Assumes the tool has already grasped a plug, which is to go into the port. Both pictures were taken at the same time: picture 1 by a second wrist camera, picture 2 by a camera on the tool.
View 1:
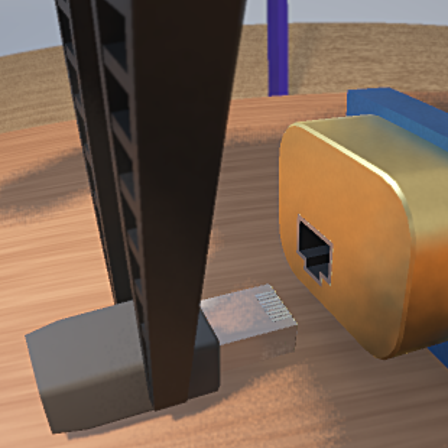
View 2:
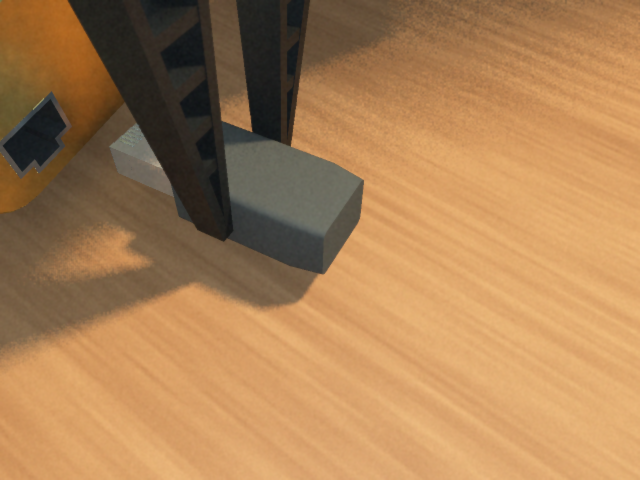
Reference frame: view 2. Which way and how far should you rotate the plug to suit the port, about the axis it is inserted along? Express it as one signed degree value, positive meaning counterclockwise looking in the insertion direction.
+8.2°
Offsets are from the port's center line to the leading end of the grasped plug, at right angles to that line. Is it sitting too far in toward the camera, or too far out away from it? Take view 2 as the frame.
Too far out away from it
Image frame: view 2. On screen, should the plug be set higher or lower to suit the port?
lower
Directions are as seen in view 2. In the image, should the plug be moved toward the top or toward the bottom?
Bottom
